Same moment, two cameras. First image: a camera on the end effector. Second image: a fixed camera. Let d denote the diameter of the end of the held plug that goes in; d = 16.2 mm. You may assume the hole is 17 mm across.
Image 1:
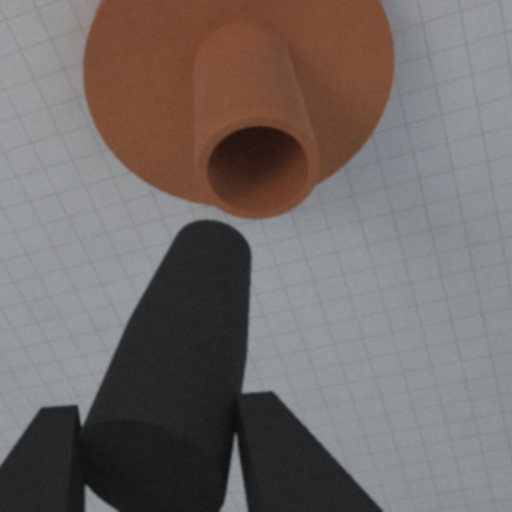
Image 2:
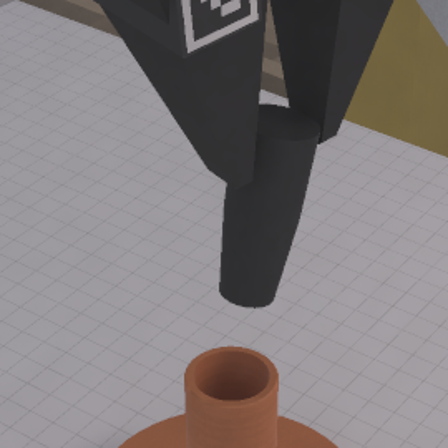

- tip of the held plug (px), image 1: (212, 251)
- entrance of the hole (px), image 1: (257, 170)
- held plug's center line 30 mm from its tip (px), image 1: (167, 404)
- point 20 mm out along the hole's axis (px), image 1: (268, 241)
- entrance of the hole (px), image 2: (231, 375)
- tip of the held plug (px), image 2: (246, 293)
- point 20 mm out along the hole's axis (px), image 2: (231, 303)
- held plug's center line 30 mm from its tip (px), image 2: (270, 166)
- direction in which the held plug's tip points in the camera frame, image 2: [-0.18, 0.79, 0.59]
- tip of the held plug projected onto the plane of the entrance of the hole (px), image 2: (246, 349)
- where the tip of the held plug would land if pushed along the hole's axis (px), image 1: (209, 195)
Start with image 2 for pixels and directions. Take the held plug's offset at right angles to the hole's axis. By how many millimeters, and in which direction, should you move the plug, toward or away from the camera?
8.8 mm toward the camera
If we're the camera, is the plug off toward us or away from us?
away from us
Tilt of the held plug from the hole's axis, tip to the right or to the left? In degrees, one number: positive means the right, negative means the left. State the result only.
-9
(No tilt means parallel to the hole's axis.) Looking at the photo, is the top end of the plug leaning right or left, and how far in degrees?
Right, 9°
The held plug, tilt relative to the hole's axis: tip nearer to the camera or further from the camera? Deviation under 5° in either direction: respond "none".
nearer
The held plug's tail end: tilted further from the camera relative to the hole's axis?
yes
